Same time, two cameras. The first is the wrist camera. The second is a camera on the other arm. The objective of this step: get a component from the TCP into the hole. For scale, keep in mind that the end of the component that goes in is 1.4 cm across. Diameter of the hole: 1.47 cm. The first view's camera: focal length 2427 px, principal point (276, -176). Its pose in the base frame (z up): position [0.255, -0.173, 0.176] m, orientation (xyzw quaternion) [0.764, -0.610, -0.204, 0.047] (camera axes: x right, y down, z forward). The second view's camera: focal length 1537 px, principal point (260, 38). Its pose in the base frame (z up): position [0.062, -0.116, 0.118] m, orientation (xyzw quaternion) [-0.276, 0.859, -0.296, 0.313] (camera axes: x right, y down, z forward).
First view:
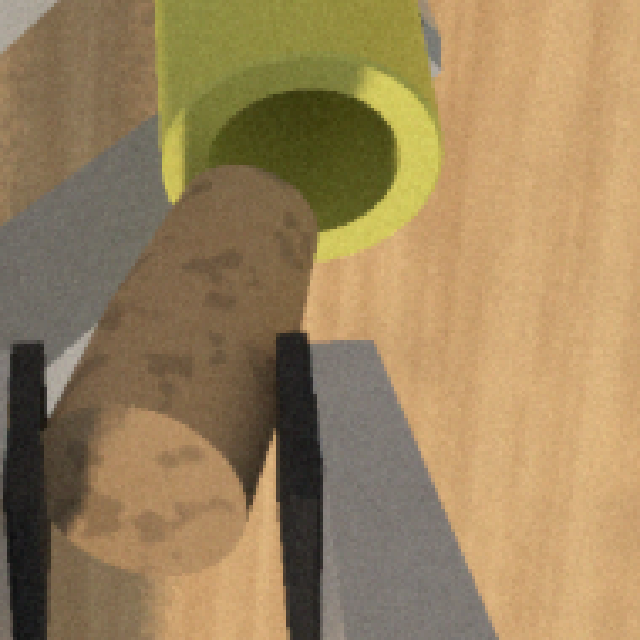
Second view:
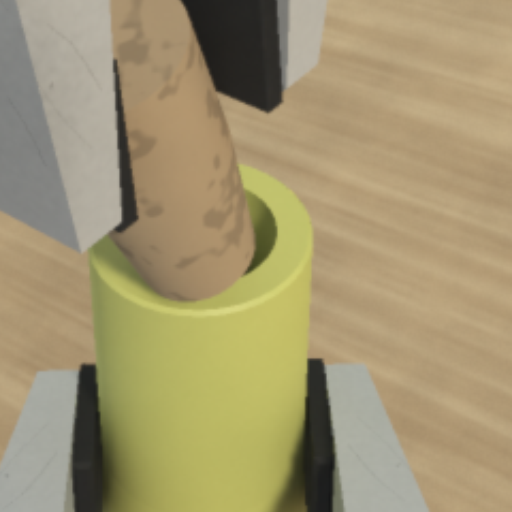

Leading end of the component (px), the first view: (247, 224)
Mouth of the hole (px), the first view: (303, 163)
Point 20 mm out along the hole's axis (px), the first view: (326, 358)
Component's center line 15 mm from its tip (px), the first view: (194, 354)
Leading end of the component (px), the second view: (197, 250)
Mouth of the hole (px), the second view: (200, 230)
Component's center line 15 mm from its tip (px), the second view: (149, 152)
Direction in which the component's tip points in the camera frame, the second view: [0.24, 0.65, 0.72]
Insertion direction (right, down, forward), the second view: [-0.01, 0.81, 0.59]
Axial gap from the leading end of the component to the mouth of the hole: 3 mm
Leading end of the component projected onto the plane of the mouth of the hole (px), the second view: (197, 271)
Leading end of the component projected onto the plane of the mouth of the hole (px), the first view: (245, 198)
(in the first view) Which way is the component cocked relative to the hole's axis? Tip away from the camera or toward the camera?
Away
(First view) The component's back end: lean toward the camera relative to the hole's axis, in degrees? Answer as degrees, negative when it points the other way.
6.1
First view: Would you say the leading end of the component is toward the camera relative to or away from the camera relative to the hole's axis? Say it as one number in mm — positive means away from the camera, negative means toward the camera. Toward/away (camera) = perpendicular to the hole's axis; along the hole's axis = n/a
3
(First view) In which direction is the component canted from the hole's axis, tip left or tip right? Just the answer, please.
Right
